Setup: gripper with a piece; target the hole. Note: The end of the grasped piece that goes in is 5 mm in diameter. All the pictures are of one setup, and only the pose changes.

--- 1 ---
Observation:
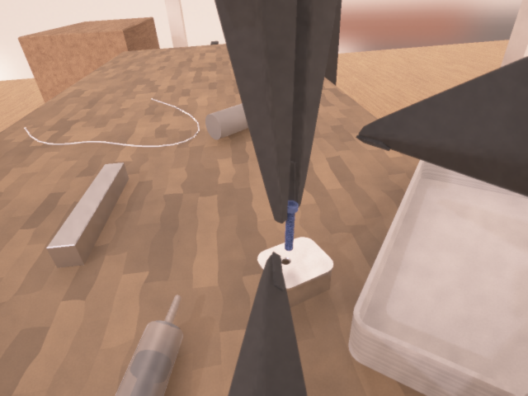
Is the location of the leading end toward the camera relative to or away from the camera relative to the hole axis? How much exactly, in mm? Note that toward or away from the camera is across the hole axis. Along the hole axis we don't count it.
toward, 1.0 mm
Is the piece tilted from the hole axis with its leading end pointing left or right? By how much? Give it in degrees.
left, 3°
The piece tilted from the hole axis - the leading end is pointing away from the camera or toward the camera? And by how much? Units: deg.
toward, 1°
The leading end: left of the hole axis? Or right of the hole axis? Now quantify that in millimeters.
right, 1.9 mm
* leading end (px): (288, 248)
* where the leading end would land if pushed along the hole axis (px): (289, 262)
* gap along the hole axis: 10.6 mm

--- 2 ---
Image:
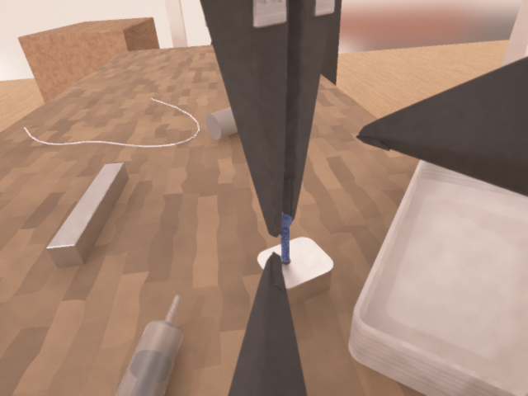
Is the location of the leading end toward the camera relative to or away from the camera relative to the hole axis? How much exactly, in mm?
toward, 0.1 mm
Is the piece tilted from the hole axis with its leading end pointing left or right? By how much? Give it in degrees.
0°
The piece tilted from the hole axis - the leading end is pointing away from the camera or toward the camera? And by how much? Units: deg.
0°
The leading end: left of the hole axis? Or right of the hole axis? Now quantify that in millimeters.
left, 0.1 mm
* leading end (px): (285, 259)
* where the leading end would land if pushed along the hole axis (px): (285, 261)
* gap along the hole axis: 1.2 mm
